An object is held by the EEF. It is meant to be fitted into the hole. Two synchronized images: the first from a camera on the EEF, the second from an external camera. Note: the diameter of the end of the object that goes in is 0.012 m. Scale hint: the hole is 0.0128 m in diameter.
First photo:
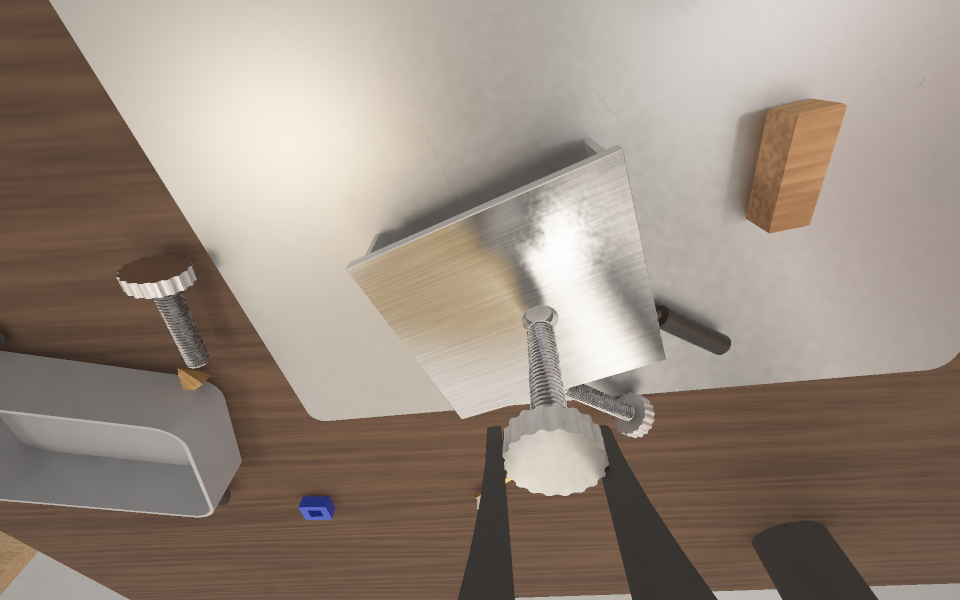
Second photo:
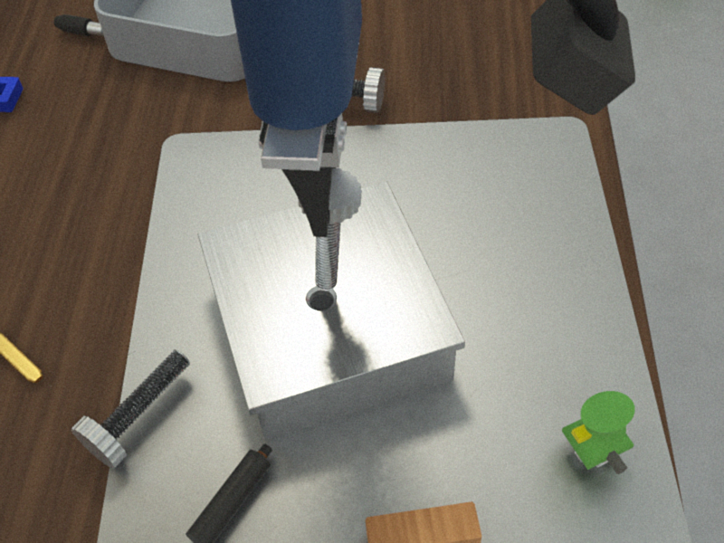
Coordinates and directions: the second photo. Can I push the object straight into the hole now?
Not yet. Swing the object's rear end 6° left and 4° to the near side, pivoting on its leading end. Shift the object 3.4 mm left and 0.9 mm to the near side. Then push it straight in.
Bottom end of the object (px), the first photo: (540, 330)
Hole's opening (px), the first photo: (540, 319)
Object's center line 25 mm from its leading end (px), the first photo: (544, 369)
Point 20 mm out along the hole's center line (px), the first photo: (547, 350)
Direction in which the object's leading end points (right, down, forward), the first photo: [0.09, -0.50, 0.86]
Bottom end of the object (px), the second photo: (326, 282)
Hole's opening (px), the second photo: (321, 297)
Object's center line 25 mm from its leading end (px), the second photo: (327, 248)
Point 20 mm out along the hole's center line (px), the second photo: (318, 274)
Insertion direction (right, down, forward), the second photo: [0.04, 0.60, 0.80]
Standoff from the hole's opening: 11.3 mm
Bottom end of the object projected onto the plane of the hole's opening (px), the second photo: (327, 295)
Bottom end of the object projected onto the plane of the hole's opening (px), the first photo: (537, 314)
